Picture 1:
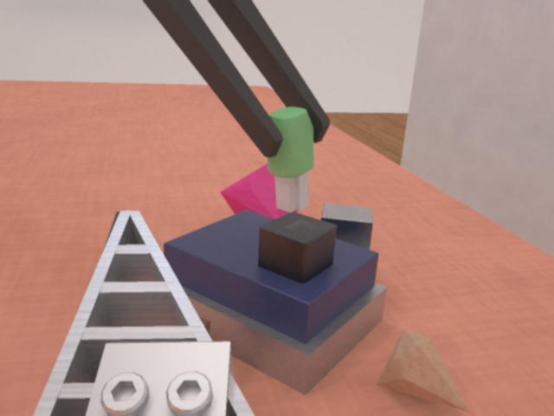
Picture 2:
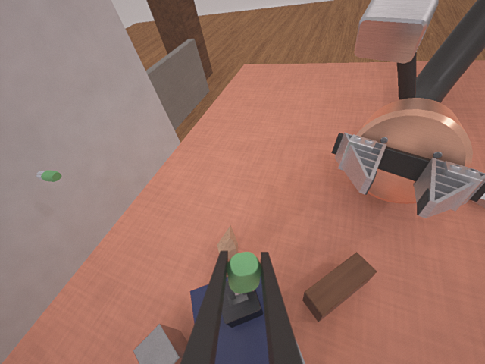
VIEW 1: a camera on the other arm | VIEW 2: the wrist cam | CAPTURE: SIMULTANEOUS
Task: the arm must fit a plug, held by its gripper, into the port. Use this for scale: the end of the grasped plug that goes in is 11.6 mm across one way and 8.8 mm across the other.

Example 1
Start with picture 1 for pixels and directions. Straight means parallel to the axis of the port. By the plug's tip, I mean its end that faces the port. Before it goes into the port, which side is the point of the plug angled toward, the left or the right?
It's angled toward the right.

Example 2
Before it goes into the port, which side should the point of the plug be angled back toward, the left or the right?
It should be angled back toward the left.

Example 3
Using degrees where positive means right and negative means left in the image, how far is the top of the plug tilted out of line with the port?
-6°

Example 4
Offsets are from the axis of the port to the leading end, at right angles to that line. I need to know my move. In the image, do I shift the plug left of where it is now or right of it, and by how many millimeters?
Right of it, 2.7 mm

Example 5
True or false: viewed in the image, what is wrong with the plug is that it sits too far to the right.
False

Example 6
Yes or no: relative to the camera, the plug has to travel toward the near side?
No

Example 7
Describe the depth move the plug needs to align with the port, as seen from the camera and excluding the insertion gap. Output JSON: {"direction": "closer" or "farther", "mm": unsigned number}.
{"direction": "farther", "mm": 5.6}

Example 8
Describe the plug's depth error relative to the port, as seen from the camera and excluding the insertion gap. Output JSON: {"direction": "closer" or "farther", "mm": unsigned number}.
{"direction": "closer", "mm": 5.6}

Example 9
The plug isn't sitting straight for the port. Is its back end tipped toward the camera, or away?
Toward

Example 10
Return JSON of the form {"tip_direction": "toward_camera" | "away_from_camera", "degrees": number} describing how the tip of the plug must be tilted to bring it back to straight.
{"tip_direction": "toward_camera", "degrees": 7}
